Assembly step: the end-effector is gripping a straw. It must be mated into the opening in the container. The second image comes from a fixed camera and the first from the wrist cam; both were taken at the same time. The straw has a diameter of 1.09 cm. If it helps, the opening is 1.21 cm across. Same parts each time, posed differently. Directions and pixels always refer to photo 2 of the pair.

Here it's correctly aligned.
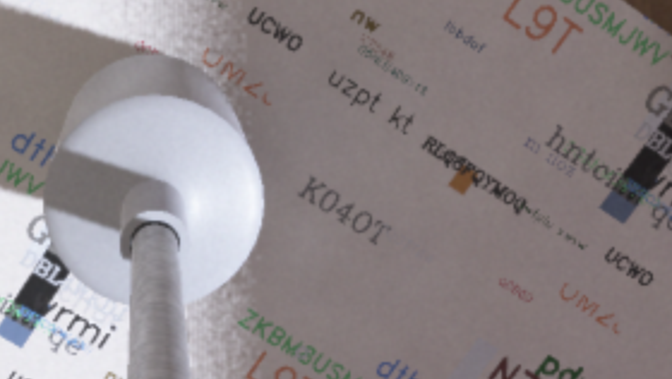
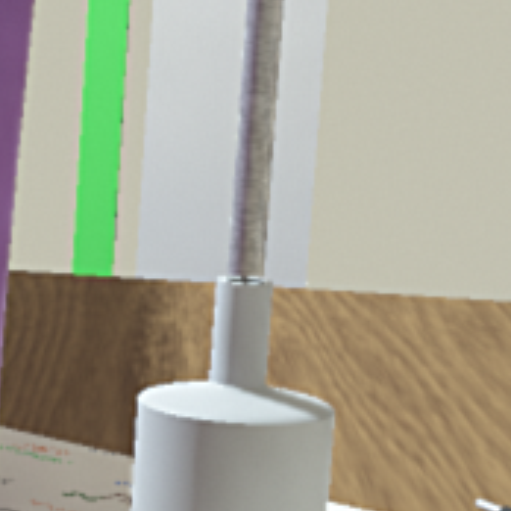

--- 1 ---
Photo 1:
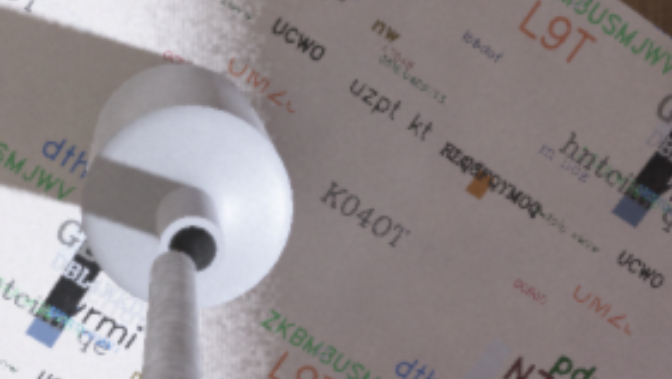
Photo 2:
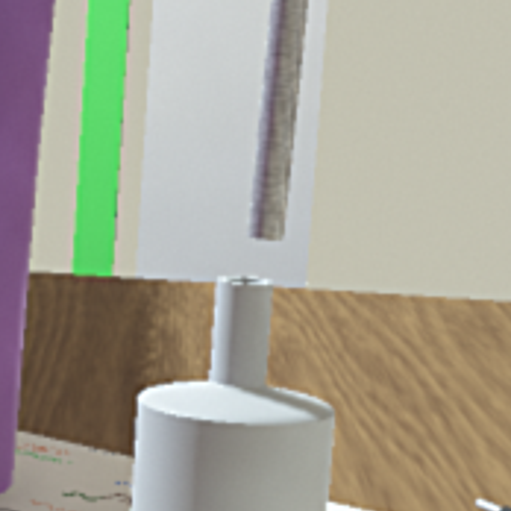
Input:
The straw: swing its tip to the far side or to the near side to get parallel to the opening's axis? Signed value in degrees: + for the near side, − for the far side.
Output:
3

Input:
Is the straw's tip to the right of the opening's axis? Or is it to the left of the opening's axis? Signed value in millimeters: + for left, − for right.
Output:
-5

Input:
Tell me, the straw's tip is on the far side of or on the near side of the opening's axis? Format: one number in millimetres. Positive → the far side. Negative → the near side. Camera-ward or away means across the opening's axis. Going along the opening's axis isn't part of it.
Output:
2
